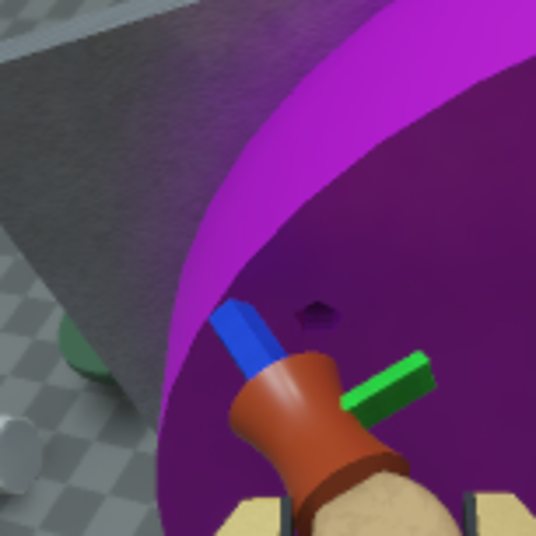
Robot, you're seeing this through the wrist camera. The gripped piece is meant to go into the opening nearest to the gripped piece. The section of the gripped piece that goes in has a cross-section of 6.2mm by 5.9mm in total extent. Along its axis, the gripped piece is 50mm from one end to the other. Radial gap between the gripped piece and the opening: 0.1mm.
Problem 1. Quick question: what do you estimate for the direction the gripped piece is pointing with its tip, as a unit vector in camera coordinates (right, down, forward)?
[-0.49, -0.70, 0.52]

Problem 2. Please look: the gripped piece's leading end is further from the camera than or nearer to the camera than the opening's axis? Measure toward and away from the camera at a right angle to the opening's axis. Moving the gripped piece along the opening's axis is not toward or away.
nearer

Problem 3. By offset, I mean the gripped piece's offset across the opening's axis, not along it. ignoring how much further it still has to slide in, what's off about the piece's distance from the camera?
it's too close

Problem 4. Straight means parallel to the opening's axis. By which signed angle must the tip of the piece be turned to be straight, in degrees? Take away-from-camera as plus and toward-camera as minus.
-3°

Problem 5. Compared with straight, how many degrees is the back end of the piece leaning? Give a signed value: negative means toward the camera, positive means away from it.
-3°

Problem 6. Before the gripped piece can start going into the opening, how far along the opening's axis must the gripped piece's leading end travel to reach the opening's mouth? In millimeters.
4.3 mm

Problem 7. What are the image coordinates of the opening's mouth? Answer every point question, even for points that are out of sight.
(318, 318)

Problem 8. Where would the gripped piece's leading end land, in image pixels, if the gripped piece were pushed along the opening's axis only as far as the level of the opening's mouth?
(231, 292)

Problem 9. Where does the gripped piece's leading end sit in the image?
(229, 316)

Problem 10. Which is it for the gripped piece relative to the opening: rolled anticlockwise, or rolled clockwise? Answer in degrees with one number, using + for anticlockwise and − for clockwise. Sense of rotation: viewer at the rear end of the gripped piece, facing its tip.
-5

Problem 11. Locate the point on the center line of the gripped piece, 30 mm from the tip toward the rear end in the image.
(339, 478)

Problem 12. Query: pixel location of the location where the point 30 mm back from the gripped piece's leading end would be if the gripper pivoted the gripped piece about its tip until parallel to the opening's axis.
(216, 505)

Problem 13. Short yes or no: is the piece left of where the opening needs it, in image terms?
Yes

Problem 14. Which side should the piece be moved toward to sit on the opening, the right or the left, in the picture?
right

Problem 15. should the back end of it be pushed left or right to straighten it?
left

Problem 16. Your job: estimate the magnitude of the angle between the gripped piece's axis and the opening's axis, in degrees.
28°
